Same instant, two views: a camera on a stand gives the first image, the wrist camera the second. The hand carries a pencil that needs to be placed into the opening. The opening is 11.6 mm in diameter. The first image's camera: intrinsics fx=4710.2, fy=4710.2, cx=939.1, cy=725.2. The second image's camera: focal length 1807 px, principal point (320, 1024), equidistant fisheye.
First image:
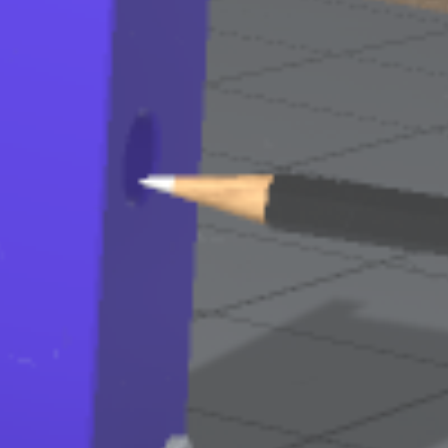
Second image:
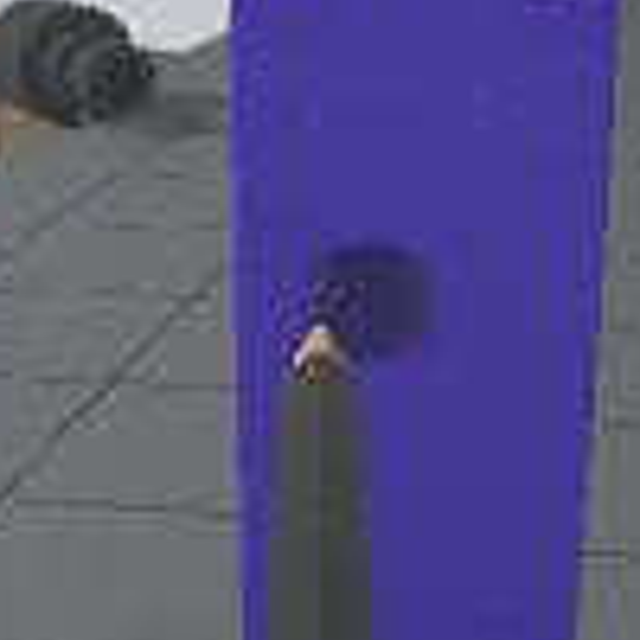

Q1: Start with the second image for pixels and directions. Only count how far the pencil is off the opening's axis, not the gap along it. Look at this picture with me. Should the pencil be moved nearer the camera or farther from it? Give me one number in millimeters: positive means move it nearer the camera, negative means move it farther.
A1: +1.9 mm
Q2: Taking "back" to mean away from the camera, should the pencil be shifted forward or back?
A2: forward
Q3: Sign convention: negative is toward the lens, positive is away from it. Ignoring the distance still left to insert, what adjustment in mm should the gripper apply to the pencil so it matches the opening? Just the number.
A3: -1.9
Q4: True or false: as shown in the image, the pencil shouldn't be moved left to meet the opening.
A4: True
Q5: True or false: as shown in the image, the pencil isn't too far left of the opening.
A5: False
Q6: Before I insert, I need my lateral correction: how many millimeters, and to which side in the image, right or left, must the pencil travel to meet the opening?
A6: 4.7 mm, right
